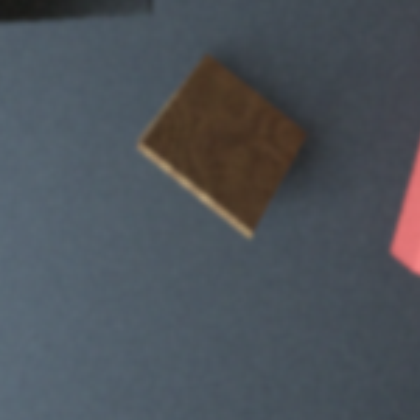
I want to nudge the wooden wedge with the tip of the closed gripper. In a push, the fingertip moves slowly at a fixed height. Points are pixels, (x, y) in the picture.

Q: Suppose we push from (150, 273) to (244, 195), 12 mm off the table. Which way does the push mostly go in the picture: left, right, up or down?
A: right

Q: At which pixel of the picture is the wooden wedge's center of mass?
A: (215, 151)

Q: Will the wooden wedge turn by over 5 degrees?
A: Yes
